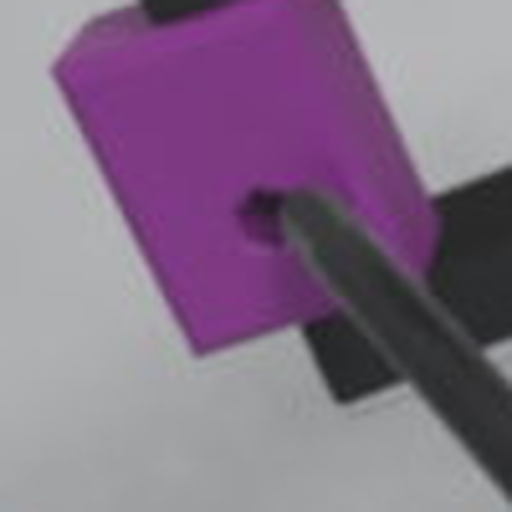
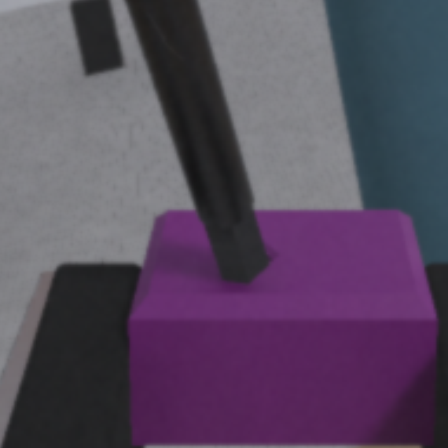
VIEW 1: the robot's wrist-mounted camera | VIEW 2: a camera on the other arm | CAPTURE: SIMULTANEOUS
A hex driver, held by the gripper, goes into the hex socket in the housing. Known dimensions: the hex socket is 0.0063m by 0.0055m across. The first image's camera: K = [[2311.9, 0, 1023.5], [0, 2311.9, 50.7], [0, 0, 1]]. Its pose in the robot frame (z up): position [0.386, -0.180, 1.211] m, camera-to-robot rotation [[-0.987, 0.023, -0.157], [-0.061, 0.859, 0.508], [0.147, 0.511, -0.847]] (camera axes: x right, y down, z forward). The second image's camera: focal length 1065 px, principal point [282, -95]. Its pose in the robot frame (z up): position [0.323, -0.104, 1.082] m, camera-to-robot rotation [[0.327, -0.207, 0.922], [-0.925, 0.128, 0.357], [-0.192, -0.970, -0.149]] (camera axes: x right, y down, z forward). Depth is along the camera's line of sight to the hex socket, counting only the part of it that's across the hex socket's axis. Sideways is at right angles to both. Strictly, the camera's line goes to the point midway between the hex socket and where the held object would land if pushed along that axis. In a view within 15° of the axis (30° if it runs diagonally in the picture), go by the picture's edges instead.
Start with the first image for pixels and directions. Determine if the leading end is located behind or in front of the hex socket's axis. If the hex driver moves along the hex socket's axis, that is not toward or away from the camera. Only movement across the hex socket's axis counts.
In front
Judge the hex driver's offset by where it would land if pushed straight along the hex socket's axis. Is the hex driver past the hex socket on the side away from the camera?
No
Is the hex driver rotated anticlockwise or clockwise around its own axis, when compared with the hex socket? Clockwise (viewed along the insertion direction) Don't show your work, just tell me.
Clockwise
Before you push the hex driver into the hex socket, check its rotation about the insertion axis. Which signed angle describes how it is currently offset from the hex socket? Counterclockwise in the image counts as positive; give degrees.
-17°
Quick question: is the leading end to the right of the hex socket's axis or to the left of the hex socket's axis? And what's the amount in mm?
Right, 3.0 mm
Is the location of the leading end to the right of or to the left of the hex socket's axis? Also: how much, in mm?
Right, 3.0 mm
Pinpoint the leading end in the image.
[308, 213]
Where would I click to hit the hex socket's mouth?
[267, 221]
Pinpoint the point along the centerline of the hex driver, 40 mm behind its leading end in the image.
[472, 398]
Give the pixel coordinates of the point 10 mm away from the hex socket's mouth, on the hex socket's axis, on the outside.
[245, 268]
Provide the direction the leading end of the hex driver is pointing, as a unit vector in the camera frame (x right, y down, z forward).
[-0.56, -0.31, 0.77]
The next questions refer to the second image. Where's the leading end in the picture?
[243, 263]
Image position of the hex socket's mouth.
[244, 254]
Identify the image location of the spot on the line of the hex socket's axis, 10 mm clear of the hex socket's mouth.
[244, 169]
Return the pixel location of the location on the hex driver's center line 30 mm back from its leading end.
[181, 62]
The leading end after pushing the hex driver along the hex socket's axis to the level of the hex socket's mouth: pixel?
[243, 273]
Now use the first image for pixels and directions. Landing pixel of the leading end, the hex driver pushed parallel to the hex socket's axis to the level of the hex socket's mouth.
[310, 207]
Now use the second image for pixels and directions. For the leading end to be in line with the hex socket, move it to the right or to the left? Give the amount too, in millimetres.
Right, 0.2 mm
